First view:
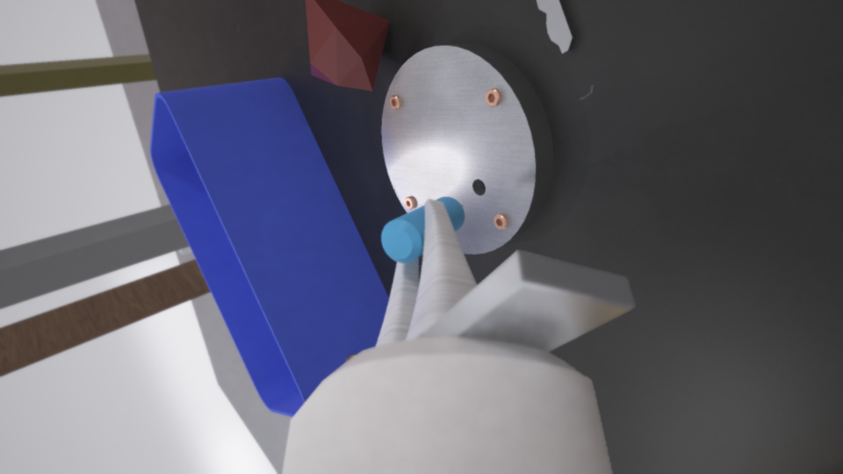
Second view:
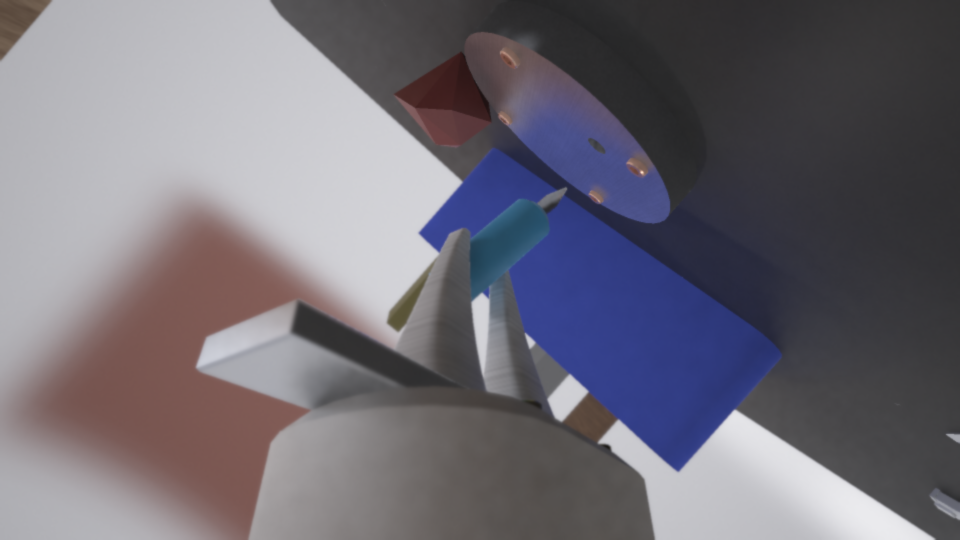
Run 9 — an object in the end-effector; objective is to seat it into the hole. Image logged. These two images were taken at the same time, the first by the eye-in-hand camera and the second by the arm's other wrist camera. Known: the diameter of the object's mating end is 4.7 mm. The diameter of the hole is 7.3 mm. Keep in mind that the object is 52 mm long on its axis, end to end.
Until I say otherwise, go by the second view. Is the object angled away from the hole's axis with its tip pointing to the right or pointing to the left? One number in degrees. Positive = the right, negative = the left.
+7
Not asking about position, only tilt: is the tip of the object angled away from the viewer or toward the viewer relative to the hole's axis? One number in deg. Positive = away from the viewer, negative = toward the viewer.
+21
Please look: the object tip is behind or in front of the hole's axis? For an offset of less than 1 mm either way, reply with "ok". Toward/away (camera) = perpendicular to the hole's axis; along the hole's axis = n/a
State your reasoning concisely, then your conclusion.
The second view: tip at (566, 188), hole at (596, 145)
The first view: tip at (462, 205), hole at (479, 187)
Let g be the gap along the axis, d the offset away from the second view's camera, and s the offset to the right in the second view
s ≈ 1.6 mm
In the second view it looks 15.0 mm out along the axis: 0.95 g + 0.31 d = 15.0
In the first view it looks 8.4 mm out along the axis: 0.69 g + 0.66 d + 0.29 s = 8.4
Solving: g = 18.0 mm, d = -6.8 mm
So: In front
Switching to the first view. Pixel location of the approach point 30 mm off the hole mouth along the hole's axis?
(428, 208)
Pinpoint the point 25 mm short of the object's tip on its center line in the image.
(436, 221)
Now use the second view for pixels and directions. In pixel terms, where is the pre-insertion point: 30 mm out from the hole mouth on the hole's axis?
(534, 216)
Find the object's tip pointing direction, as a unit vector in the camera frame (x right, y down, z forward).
[0.71, -0.61, 0.35]
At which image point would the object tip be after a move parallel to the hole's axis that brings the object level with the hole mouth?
(605, 143)
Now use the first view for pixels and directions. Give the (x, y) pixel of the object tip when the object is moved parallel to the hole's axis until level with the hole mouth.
(491, 193)
